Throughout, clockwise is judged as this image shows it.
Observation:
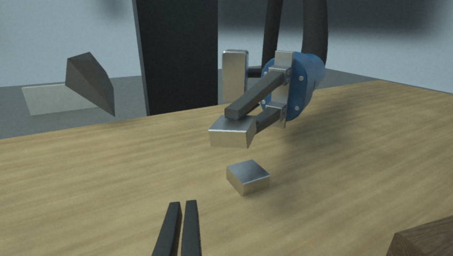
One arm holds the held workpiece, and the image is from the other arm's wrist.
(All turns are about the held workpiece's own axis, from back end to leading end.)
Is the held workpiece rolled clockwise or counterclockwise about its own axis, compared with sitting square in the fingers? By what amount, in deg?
Counterclockwise, 6°
